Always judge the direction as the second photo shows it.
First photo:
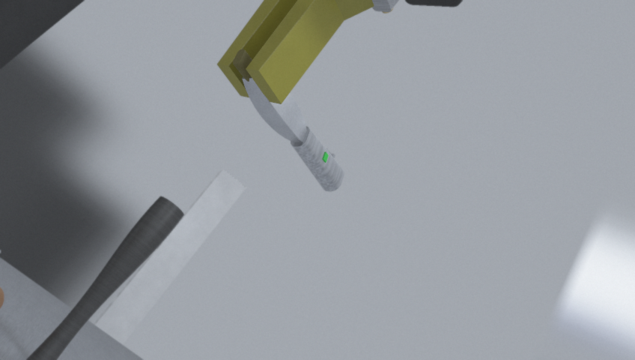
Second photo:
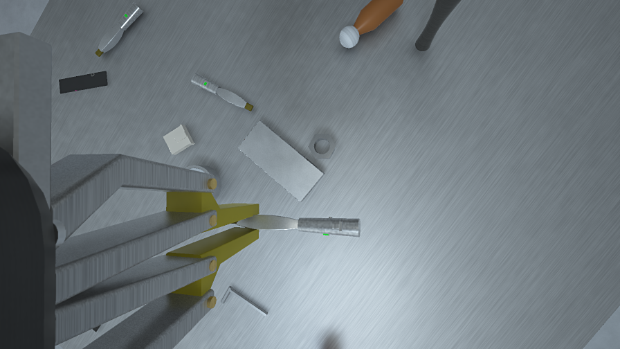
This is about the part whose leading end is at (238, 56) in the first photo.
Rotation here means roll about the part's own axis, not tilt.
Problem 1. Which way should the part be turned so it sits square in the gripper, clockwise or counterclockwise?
Counterclockwise
